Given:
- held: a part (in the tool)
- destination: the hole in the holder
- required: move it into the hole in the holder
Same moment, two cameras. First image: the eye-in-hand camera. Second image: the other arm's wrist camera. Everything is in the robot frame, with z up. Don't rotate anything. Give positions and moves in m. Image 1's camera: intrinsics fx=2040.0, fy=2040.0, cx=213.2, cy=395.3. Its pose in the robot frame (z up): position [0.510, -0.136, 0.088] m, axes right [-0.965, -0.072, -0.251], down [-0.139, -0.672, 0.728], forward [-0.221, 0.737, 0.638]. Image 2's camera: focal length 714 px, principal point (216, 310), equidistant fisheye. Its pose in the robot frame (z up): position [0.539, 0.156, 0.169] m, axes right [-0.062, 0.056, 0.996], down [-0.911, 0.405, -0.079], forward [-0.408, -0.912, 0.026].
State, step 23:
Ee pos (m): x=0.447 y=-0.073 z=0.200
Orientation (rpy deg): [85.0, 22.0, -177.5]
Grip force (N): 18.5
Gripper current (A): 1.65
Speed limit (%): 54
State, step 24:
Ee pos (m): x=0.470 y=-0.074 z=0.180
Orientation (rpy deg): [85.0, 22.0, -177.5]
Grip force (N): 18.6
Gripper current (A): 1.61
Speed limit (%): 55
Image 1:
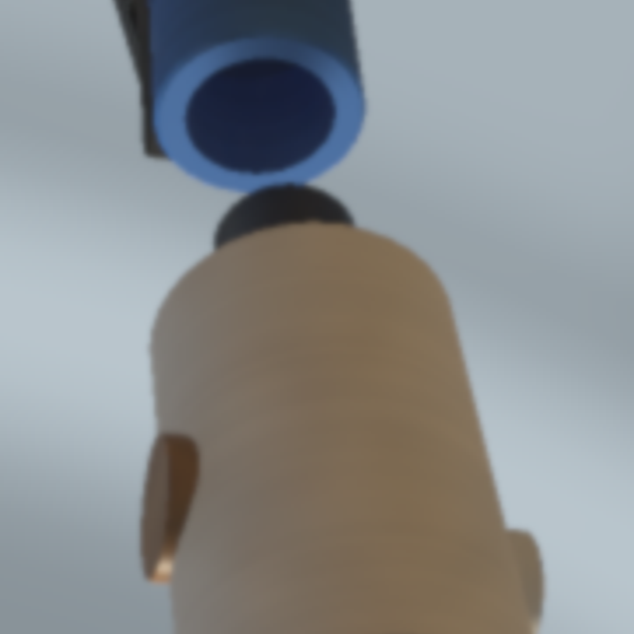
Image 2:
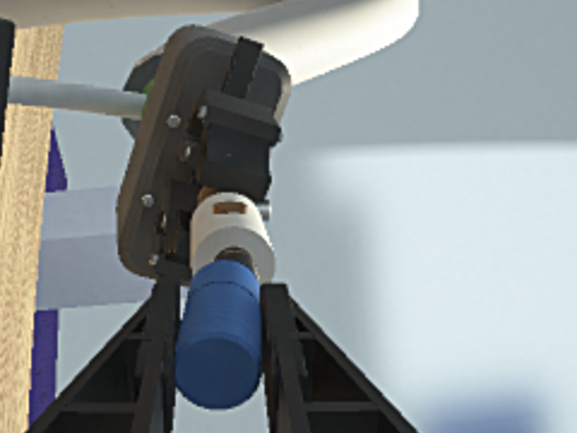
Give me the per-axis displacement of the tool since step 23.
x=0.023 y=-0.001 z=-0.020
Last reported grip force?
18.6 N
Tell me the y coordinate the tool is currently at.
-0.074
